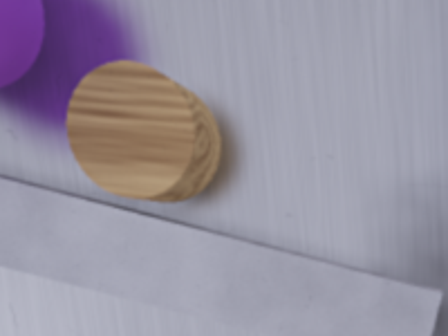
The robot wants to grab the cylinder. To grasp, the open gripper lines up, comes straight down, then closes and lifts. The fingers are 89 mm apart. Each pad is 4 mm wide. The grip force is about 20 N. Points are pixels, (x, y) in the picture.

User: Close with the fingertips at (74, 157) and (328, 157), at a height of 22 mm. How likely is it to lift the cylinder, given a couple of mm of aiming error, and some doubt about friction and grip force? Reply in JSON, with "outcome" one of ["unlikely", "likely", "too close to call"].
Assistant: {"outcome": "too close to call"}
